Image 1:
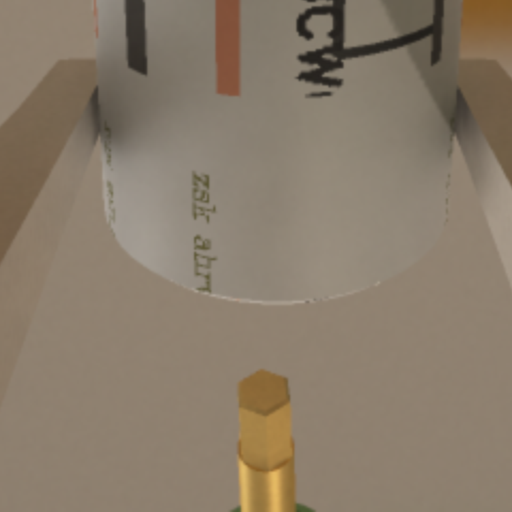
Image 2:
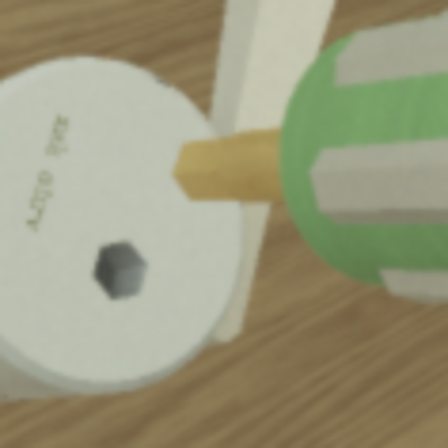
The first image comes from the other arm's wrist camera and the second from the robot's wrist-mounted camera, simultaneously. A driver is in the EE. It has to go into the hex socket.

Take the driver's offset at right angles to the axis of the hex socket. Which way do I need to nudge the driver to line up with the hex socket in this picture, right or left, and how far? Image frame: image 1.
Right, 5 mm
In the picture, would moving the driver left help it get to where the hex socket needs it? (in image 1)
No
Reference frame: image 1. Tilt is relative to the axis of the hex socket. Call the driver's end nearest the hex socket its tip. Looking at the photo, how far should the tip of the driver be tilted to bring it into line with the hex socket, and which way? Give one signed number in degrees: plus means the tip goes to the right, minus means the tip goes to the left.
2°
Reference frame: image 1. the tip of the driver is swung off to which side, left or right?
left
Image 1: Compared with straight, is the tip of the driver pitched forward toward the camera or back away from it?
The tip is pitched forward toward the camera.
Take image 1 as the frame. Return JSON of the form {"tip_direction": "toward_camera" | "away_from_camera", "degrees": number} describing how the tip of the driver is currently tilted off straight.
{"tip_direction": "toward_camera", "degrees": 6}
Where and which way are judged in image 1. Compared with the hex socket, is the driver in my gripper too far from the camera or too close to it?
It's too close to the camera.
